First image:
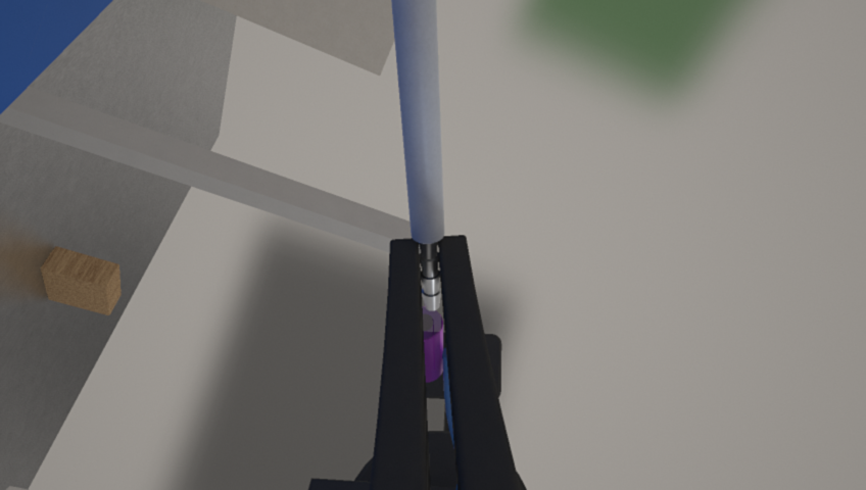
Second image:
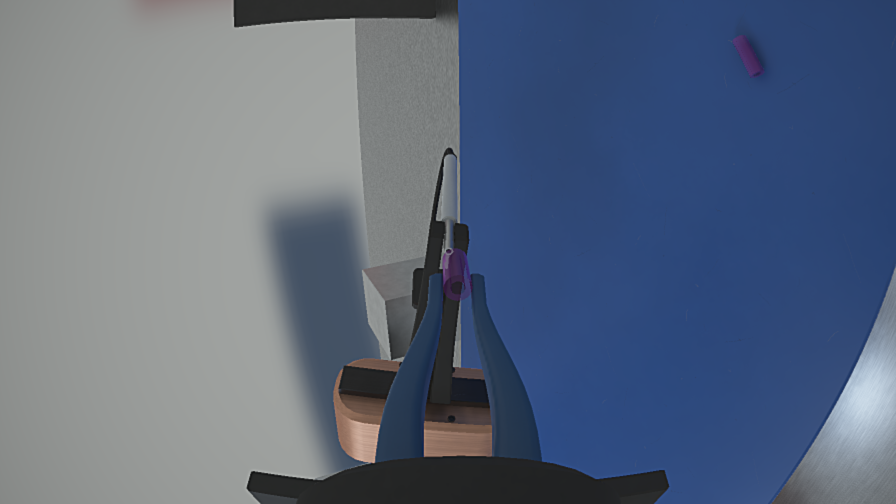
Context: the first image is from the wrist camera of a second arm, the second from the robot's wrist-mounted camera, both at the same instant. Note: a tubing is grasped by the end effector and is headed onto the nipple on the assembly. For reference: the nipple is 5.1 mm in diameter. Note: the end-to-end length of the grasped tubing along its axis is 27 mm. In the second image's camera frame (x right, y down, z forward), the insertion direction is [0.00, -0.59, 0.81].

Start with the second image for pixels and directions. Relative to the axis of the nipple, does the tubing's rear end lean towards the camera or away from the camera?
towards
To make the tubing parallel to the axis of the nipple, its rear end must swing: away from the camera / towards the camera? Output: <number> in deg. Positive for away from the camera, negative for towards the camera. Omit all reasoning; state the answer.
13
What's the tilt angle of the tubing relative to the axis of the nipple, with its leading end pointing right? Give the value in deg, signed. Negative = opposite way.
-2
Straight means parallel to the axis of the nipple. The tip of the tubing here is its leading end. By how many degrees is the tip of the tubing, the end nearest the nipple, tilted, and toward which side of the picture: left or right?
2° to the left
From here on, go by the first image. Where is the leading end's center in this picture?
(423, 322)
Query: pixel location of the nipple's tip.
(432, 305)
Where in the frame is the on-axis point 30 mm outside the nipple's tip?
(436, 377)
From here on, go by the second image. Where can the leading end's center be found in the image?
(454, 259)
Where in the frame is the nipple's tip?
(448, 251)
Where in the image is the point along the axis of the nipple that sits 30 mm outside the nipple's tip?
(448, 296)
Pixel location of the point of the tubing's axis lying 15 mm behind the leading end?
(456, 274)
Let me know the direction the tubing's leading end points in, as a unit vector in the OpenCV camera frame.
[-0.04, -0.39, 0.92]
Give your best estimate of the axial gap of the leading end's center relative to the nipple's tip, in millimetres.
6.8
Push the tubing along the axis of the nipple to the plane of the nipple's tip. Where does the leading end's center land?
(454, 250)
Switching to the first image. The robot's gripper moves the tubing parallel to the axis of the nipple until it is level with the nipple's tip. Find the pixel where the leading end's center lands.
(422, 304)
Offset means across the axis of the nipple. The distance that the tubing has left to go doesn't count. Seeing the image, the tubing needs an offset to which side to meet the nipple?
The right
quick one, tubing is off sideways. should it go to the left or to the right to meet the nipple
to the right
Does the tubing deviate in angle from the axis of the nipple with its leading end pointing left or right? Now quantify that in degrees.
1° right
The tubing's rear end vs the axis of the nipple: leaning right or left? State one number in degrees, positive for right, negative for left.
-1
